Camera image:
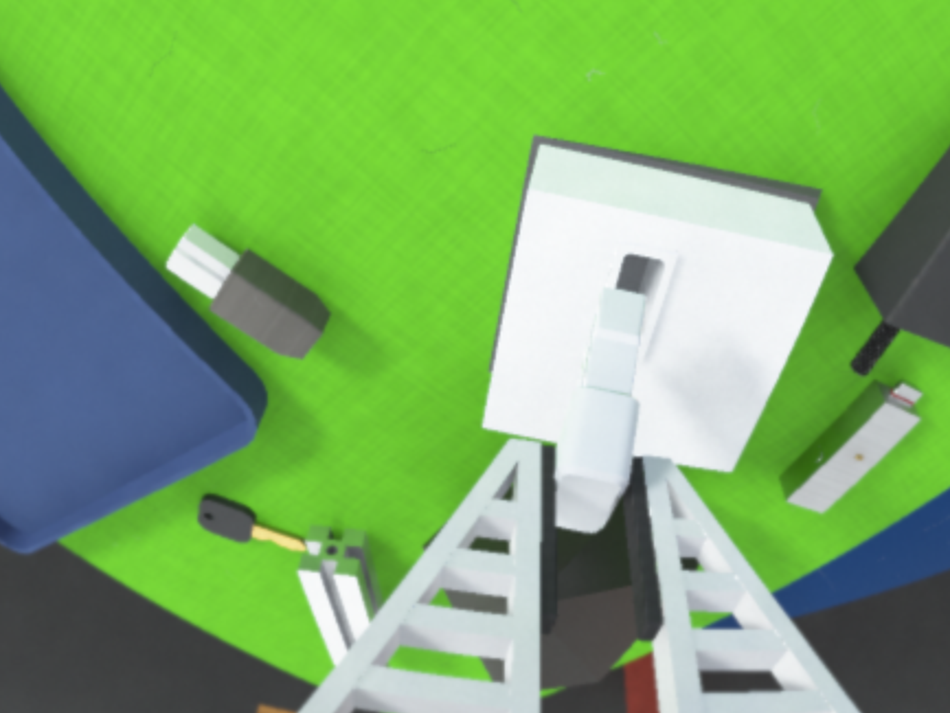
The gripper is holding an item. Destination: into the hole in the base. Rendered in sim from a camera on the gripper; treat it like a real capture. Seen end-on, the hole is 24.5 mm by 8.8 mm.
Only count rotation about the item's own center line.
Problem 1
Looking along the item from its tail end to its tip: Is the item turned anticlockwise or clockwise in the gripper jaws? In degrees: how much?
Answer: Anticlockwise, 4 deg
